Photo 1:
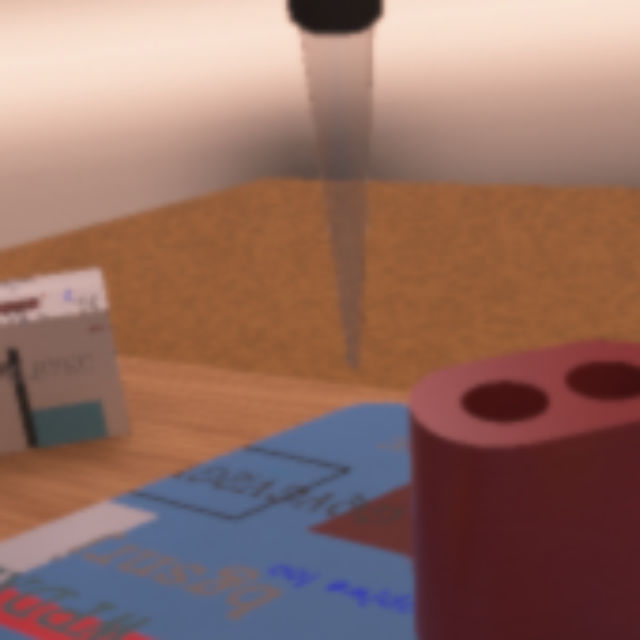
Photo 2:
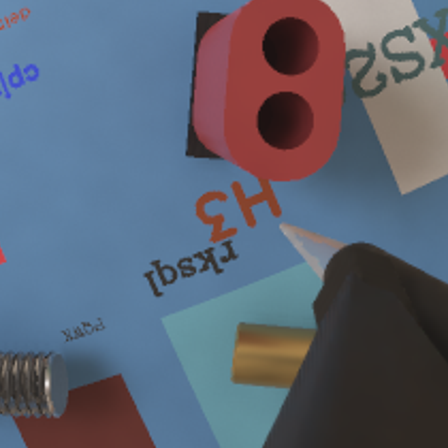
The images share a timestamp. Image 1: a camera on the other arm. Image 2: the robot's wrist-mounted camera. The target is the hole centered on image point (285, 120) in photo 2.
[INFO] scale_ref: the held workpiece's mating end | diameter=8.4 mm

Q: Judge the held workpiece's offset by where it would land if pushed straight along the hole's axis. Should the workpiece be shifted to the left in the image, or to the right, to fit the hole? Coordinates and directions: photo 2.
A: It should be shifted to the right.
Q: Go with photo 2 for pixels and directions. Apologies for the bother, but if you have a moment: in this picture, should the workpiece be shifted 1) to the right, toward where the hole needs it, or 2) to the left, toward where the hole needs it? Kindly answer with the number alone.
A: 1
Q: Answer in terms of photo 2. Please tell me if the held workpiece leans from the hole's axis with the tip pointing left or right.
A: Left
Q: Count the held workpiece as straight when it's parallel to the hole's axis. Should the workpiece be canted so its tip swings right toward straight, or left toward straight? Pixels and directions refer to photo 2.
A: Right
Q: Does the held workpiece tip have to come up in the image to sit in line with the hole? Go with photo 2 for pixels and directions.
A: Yes
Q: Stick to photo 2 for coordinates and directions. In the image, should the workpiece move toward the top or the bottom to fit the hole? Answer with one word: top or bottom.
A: top
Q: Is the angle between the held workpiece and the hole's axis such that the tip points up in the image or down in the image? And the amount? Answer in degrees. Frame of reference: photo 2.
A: Up, 1 degree
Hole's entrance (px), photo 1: (505, 401)
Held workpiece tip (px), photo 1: (354, 365)
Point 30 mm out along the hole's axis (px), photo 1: (507, 180)
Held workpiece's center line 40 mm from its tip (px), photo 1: (337, 39)
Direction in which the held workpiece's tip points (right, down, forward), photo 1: [0.02, 0.76, 0.66]
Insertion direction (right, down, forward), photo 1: [0.03, 0.78, 0.63]
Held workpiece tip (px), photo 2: (283, 226)
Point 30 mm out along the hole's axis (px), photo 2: (324, 126)
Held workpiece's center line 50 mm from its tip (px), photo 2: (376, 290)
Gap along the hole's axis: 9.1 mm
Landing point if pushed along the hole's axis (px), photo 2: (274, 219)
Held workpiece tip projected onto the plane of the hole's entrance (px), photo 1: (357, 428)
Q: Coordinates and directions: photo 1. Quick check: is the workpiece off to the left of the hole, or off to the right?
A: It's off to the left.
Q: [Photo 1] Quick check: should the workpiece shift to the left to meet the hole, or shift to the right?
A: It should shift to the right.
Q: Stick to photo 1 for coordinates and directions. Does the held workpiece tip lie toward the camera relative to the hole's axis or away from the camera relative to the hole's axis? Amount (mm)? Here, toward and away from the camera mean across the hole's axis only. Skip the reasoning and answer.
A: Toward, 6.7 mm
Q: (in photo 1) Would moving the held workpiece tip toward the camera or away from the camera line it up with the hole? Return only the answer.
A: Away
